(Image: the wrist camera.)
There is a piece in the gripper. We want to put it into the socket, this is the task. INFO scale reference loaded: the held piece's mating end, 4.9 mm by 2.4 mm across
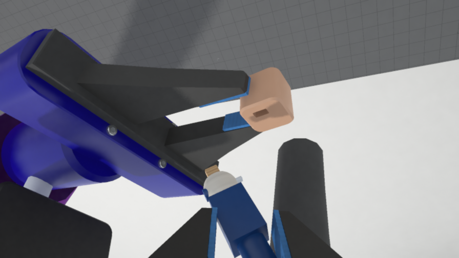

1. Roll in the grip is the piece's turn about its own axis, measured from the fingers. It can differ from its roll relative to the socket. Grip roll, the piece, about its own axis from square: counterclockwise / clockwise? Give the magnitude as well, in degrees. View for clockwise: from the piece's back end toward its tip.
Hard to tell from this view: probably between 2° counterclockwise and 30° counterclockwise. A closer look or another angle would help.

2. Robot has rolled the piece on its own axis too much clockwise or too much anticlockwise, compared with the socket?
clockwise

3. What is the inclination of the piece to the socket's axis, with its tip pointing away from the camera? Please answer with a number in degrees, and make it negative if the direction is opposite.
16

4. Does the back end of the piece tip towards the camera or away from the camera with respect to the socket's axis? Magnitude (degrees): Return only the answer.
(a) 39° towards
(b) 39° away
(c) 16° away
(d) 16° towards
d

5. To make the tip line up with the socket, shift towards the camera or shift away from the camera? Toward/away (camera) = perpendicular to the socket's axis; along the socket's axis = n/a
Towards

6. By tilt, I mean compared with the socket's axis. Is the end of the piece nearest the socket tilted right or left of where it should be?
left

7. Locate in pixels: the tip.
(211, 169)

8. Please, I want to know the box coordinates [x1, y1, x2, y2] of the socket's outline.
[252, 108, 269, 117]

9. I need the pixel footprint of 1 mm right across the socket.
2.7

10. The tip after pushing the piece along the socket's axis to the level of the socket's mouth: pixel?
(213, 135)
